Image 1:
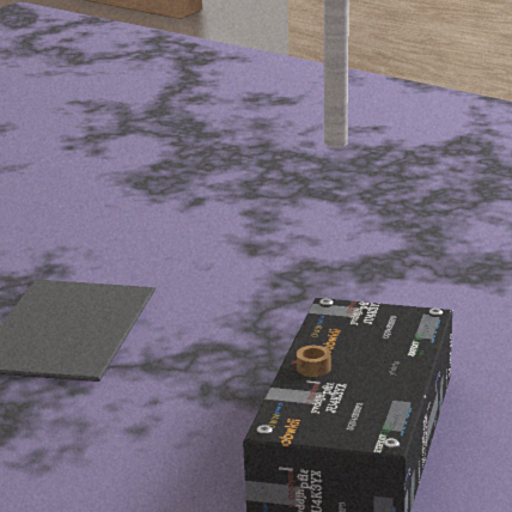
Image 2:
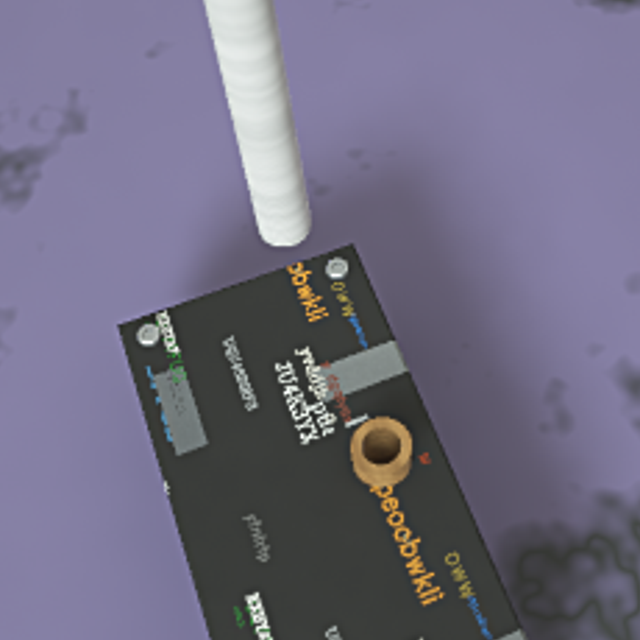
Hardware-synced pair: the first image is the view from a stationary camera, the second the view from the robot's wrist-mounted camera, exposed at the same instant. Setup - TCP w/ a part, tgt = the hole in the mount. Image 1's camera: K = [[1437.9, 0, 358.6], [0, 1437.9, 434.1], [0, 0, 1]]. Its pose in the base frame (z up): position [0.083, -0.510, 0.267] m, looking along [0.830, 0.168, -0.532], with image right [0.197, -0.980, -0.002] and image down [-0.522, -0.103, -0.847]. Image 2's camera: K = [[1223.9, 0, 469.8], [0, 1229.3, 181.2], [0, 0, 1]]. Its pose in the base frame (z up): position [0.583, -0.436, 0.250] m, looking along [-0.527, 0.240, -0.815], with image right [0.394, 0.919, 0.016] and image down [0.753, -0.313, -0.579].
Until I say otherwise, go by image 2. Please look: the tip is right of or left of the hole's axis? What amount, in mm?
Left, 9.7 mm

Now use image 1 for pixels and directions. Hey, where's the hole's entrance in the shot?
(313, 353)

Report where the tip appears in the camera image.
(335, 143)

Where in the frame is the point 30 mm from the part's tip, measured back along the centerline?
(336, 44)

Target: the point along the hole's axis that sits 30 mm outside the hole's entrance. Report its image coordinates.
(311, 272)

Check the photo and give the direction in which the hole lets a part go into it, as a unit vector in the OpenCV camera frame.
[0.00, 0.85, 0.53]

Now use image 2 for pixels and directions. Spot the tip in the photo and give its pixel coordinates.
(285, 223)

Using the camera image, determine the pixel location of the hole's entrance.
(381, 445)

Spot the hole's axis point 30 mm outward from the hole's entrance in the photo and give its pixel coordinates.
(373, 373)

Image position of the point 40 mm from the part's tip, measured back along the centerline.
(245, 30)

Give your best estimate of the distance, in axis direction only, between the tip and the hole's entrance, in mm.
75.5 mm

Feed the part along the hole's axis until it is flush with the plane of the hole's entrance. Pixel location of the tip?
(328, 447)

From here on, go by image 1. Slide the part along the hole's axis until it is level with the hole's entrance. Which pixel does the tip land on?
(338, 361)

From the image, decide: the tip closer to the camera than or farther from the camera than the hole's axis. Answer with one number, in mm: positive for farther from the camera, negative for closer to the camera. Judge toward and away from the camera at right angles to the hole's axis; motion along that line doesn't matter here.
-5.5

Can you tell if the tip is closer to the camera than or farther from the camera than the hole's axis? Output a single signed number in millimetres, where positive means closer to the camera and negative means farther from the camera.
5.5
